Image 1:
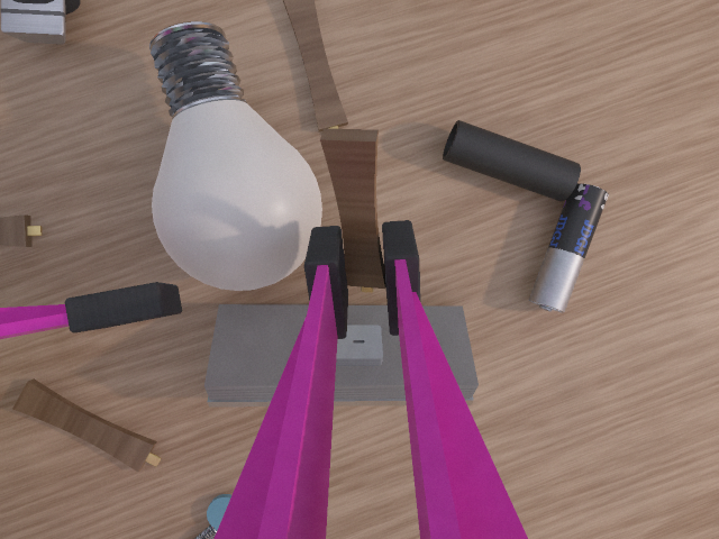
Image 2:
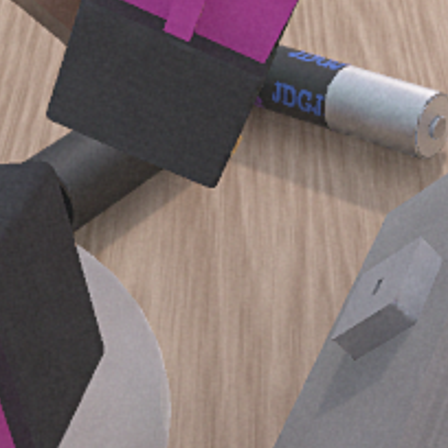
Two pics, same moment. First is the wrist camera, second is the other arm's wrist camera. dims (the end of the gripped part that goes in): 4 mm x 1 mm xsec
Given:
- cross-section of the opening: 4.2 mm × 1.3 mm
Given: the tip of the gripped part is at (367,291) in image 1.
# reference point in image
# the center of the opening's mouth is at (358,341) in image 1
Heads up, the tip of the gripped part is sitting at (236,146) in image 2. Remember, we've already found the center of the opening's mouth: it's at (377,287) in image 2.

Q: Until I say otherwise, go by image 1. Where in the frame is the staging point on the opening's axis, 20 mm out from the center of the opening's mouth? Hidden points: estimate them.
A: (362,309)
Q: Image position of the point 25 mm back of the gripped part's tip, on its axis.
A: (361,237)
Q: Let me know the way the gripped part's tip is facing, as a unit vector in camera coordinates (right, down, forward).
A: [0.08, 0.61, 0.79]
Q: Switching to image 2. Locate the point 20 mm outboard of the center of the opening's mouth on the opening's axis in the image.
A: (282,195)
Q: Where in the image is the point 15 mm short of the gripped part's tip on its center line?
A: (155,77)
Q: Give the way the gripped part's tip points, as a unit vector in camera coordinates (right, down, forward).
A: [0.66, 0.60, 0.45]
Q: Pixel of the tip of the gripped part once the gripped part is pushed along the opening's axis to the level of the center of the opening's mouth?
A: (377,284)
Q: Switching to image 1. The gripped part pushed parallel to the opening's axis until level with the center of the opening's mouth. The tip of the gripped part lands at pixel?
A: (361,340)
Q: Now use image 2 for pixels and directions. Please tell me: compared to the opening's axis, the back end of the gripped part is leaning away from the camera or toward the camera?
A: Toward
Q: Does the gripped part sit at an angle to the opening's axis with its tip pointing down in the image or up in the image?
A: Up
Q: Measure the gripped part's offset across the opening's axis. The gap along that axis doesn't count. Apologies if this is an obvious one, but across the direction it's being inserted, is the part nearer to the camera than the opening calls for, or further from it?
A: further
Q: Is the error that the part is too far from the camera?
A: Yes
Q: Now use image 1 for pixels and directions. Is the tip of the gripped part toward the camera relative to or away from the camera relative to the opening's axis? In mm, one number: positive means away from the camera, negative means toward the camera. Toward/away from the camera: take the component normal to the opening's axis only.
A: 0
